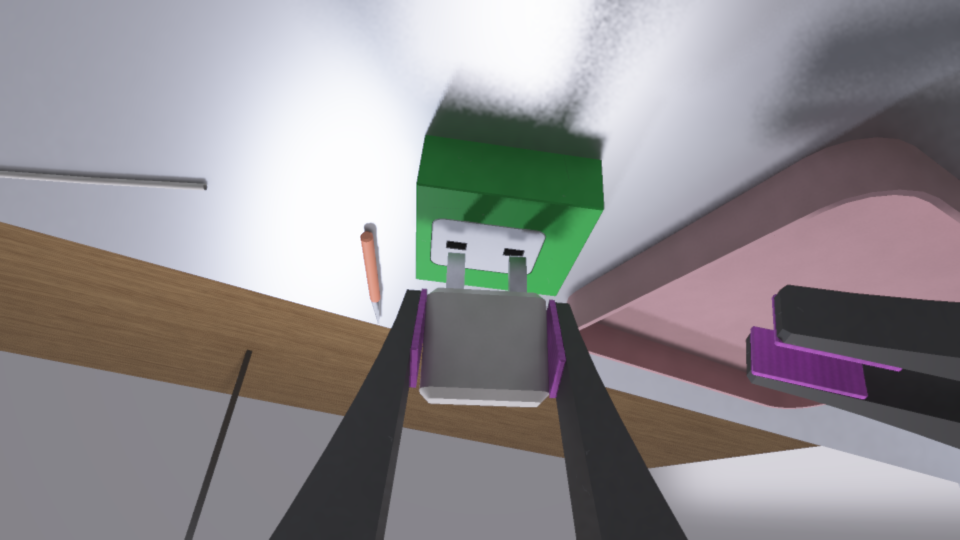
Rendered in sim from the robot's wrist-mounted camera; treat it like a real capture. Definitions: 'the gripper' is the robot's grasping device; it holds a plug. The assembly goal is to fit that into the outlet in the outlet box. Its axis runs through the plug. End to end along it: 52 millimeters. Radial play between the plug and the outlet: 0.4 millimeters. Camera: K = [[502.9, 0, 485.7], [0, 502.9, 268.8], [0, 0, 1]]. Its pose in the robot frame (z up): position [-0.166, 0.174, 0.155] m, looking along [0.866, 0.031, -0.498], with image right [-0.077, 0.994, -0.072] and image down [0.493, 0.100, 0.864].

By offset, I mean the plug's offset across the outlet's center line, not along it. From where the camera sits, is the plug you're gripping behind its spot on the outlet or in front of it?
In front
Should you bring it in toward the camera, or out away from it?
Out away from it
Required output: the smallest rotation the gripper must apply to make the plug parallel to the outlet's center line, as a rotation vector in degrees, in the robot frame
[3, -4, 0]
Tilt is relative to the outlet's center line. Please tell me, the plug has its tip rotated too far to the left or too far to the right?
Too far to the left.
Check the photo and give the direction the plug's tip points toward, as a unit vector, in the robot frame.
[-0.07, -0.06, -1.00]
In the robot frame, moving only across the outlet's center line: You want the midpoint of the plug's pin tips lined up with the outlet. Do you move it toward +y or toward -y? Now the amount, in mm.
1 mm -y
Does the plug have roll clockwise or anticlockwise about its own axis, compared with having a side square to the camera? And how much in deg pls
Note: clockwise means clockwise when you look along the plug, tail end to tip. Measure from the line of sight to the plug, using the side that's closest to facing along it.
5 deg clockwise
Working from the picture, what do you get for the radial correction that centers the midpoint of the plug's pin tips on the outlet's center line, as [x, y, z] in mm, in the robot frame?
[6.9, -0.7, 0.0]
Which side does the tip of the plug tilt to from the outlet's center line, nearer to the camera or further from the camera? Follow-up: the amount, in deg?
4 deg nearer
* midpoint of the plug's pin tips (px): (486, 256)
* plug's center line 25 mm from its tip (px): (485, 321)
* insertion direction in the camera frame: [0.07, -0.86, 0.50]
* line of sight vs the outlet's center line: 58 deg
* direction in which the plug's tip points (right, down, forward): [0.02, -0.90, 0.44]
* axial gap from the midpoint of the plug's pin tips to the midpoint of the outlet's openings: 7 mm
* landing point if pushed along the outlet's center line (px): (488, 239)
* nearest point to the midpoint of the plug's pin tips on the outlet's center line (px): (483, 265)
